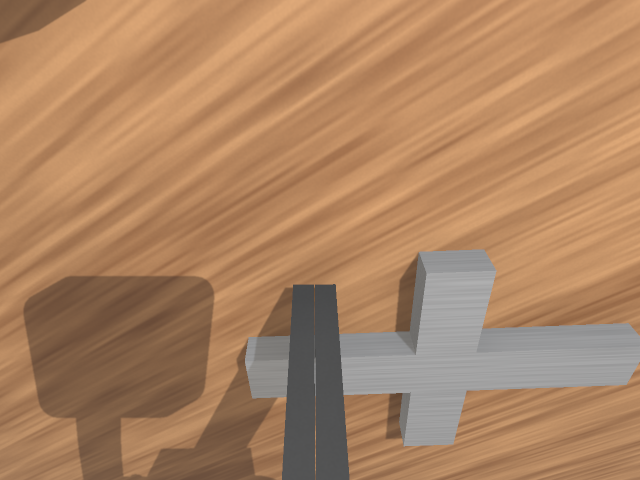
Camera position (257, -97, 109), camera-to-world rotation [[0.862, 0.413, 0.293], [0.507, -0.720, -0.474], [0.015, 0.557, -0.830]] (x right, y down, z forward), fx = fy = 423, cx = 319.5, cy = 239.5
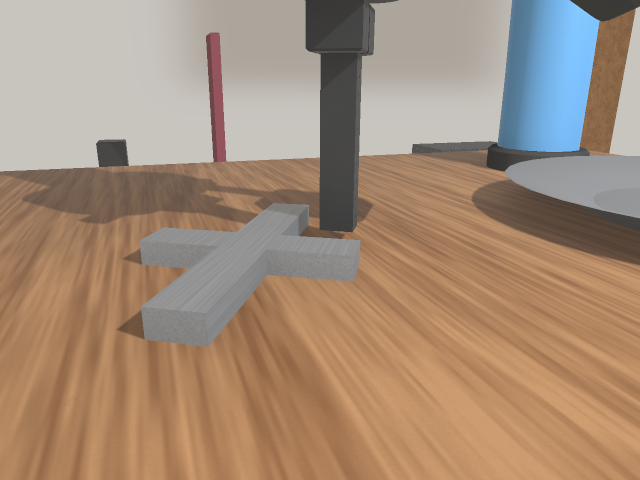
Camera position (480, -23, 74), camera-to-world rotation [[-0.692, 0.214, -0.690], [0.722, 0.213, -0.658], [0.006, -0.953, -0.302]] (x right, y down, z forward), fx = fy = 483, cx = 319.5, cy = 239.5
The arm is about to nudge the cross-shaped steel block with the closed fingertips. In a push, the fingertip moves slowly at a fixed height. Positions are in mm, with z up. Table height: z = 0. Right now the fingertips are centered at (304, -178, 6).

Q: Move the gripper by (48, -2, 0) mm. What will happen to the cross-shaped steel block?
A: It slides along with almost no turn.

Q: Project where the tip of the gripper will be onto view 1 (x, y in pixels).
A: (426, 356)
